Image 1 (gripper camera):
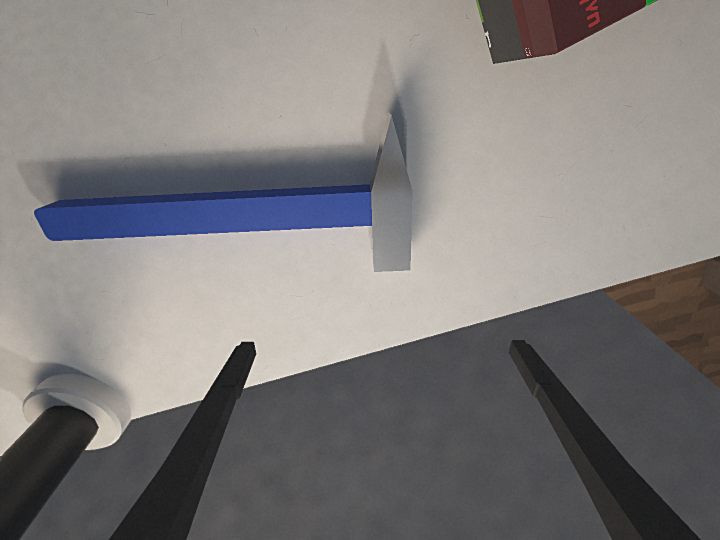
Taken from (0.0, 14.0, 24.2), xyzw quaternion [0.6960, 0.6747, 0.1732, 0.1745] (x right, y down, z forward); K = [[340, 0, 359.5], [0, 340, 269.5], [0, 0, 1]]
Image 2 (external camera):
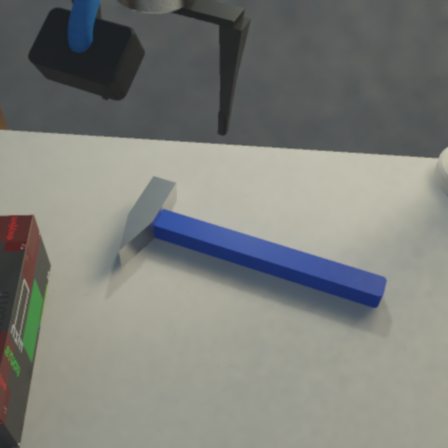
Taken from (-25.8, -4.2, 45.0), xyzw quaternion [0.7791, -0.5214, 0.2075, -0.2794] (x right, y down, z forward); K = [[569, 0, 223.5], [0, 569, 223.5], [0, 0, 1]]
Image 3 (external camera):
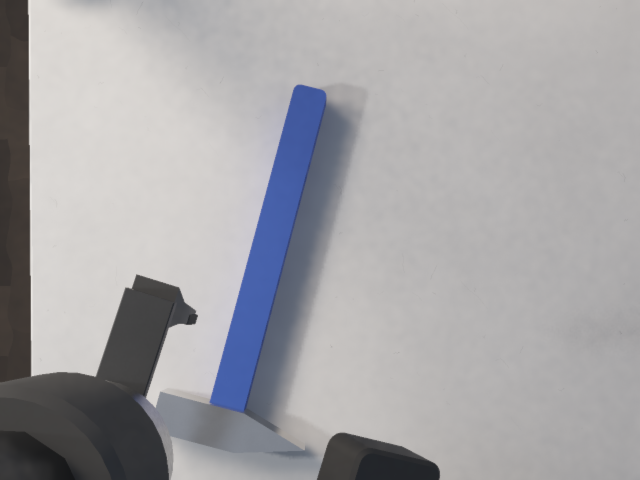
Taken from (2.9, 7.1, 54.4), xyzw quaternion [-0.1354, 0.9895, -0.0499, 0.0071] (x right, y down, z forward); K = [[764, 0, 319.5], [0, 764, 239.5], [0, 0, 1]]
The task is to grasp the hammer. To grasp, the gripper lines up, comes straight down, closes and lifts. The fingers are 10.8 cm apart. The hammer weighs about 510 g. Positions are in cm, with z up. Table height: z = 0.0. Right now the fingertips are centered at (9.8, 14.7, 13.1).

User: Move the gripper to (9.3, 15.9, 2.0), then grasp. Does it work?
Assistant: Yes.

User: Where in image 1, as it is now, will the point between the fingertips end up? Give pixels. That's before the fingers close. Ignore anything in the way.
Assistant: (388, 234)

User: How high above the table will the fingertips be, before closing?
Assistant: 2.0 cm

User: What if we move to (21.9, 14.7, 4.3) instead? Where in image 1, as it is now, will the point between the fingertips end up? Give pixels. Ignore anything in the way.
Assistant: (375, 388)

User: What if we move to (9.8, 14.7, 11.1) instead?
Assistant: (380, 318)

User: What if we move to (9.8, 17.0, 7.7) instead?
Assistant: (416, 282)
